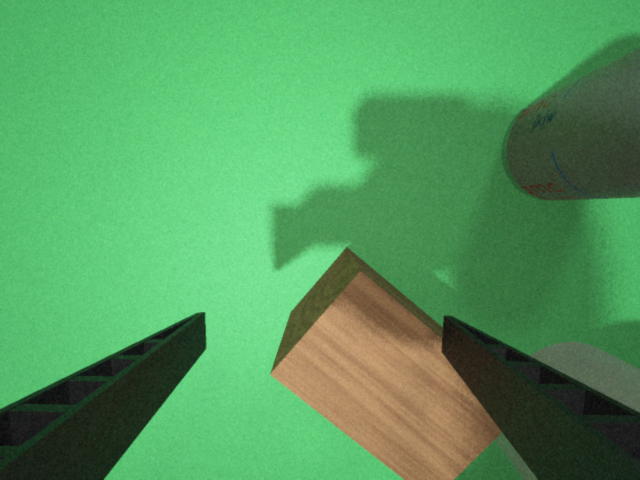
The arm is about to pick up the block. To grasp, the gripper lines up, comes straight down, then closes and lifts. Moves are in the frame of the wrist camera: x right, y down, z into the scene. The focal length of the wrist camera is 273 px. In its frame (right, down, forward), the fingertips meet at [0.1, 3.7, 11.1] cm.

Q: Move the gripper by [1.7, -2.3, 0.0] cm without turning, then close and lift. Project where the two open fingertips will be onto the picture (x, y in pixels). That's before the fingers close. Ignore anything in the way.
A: [246, 273] and [483, 275]

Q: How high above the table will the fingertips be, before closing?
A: 7.6 cm

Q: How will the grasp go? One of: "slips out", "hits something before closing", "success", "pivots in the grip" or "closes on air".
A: closes on air
